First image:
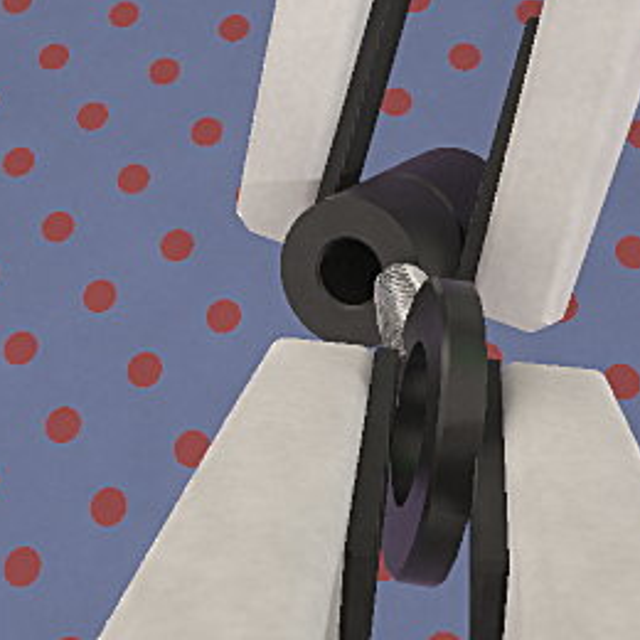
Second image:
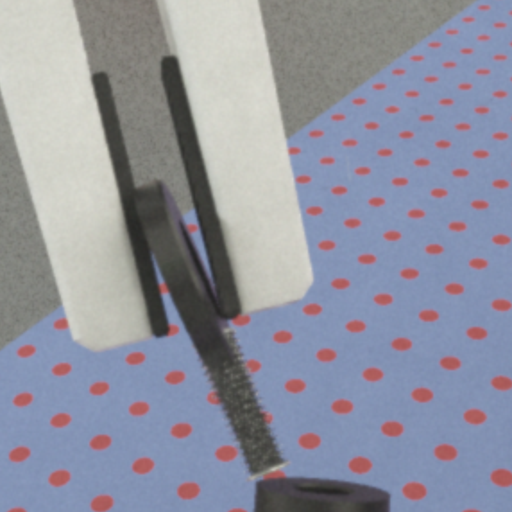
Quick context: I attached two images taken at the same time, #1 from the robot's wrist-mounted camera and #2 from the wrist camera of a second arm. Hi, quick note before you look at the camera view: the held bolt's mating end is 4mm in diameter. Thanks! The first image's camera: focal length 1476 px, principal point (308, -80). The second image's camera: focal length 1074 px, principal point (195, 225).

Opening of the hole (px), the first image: (349, 273)
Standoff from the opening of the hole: 1 mm
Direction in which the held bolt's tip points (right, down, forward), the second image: [0.38, 0.90, -0.22]
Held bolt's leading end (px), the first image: (401, 288)
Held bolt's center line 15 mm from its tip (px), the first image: (424, 404)
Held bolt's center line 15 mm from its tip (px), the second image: (197, 300)
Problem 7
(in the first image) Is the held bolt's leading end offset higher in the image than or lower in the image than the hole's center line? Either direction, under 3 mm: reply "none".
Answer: none
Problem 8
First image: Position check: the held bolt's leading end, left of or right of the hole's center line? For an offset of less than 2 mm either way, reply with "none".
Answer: Right
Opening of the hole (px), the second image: (322, 488)
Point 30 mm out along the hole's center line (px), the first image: (131, 407)
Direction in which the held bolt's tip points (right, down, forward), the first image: [-0.03, -0.21, 0.98]
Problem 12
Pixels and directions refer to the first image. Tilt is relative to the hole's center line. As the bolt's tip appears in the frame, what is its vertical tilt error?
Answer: Tip tilted up
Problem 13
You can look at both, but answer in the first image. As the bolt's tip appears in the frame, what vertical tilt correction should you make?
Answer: Tip tilted down
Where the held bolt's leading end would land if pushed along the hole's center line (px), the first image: (406, 285)
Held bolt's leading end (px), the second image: (269, 473)
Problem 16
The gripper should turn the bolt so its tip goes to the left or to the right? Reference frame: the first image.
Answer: So the tip goes to the right.
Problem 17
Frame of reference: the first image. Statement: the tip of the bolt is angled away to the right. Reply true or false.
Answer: false
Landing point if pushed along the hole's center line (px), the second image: (268, 485)
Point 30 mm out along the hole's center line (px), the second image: (344, 116)
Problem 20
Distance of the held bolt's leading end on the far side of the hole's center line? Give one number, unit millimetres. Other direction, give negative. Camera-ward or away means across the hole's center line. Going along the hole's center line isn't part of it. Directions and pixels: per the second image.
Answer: -1
